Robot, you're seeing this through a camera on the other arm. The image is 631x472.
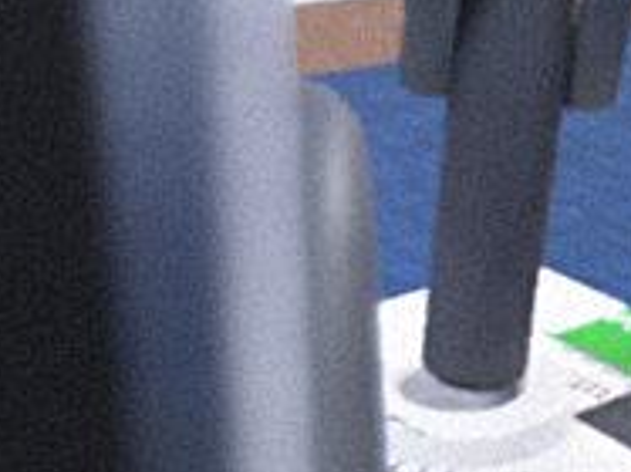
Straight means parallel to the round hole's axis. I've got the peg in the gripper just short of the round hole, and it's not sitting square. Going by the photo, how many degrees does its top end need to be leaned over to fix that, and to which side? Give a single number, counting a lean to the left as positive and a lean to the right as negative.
6°

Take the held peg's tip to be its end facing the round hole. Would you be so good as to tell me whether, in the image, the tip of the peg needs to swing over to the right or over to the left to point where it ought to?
It needs to swing 6° over to the right.

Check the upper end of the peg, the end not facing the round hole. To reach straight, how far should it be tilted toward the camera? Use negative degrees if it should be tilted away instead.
4°
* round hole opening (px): (458, 380)
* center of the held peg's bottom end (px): (472, 375)
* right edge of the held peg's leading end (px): (512, 379)
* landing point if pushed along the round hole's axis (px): (472, 384)
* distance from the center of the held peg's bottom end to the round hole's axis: 2 mm
